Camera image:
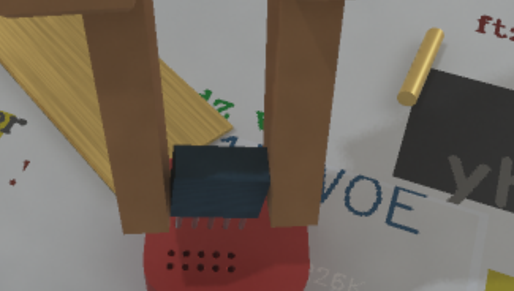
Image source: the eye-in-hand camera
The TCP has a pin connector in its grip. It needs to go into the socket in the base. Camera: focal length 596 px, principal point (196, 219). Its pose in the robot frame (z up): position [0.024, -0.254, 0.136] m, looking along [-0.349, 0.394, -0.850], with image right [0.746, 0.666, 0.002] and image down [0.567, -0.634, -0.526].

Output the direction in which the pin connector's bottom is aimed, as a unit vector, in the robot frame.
[-0.09, -0.03, -1.00]

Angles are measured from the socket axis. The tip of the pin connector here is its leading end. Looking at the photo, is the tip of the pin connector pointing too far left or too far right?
It's pointing too far left.

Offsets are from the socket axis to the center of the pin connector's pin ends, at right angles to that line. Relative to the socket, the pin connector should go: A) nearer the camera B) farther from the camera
A

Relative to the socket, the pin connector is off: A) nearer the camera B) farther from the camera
B

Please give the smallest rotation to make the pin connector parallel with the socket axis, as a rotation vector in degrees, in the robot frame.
[2, -5, 0]

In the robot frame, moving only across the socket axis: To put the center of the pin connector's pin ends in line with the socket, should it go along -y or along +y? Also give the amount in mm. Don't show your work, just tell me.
5 mm -y

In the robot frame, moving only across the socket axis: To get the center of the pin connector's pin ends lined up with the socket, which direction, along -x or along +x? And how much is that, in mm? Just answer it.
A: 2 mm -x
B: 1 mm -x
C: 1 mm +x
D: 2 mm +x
D

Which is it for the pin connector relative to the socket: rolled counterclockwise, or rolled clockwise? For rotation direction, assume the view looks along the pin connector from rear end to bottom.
counterclockwise

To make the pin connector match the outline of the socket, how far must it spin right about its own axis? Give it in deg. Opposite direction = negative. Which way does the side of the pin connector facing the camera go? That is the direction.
-4

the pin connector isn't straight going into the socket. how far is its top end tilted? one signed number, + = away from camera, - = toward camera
-2°

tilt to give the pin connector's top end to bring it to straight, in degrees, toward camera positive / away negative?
-2°
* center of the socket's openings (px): (200, 260)
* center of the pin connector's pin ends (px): (209, 219)
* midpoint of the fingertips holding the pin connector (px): (218, 200)
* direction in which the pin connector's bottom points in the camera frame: [-0.09, 0.49, 0.87]
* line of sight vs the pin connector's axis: 30°
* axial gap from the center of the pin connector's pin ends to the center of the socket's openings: 10 mm
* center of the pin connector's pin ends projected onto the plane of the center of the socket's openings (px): (208, 240)
